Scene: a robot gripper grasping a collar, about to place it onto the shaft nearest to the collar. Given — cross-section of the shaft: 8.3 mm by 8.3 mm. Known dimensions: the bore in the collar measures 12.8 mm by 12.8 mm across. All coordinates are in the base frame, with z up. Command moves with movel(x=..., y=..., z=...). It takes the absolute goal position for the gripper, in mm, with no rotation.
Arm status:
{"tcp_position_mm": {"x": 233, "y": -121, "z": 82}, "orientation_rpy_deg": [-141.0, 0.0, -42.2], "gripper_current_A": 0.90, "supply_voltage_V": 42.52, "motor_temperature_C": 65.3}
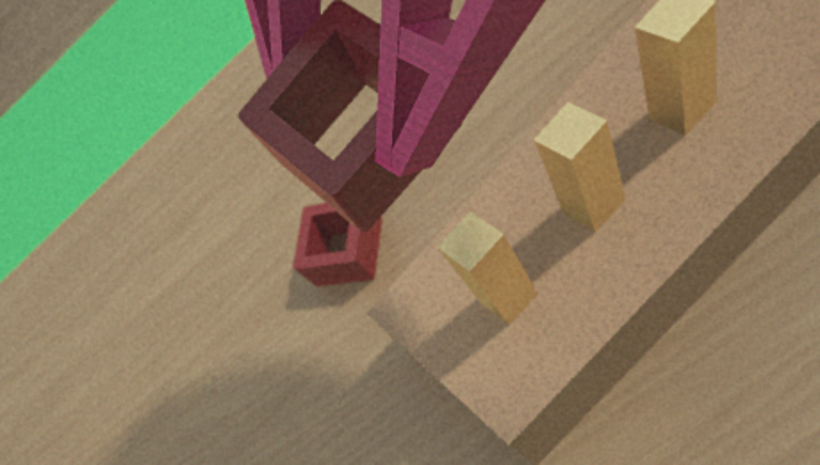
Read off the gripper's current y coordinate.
-121
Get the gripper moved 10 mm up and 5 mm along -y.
movel(x=233, y=-126, z=92)
